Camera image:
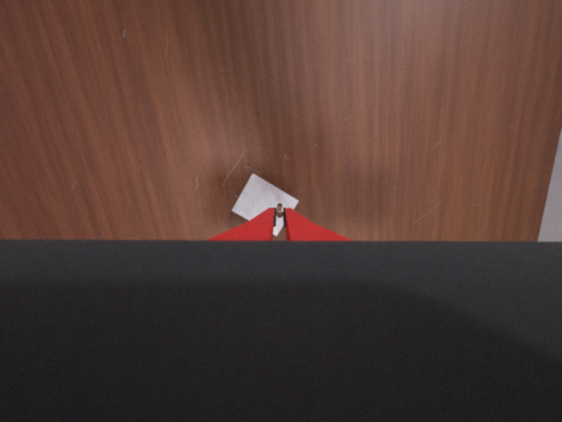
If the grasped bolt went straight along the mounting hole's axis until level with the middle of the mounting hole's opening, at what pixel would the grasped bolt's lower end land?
[279, 205]
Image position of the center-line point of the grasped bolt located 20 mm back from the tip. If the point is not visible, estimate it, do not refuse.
[279, 213]
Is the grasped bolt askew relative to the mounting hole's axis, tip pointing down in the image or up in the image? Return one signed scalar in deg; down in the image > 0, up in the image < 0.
0.0
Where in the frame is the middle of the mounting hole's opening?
[279, 205]
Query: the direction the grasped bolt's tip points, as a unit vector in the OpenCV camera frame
[0.00, -0.24, 0.97]
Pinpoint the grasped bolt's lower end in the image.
[279, 206]
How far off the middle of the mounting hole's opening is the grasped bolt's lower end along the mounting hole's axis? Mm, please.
Can't tell exactly when looking along the axis: roughly 0 to 13 mm. A look from the side would settle it.
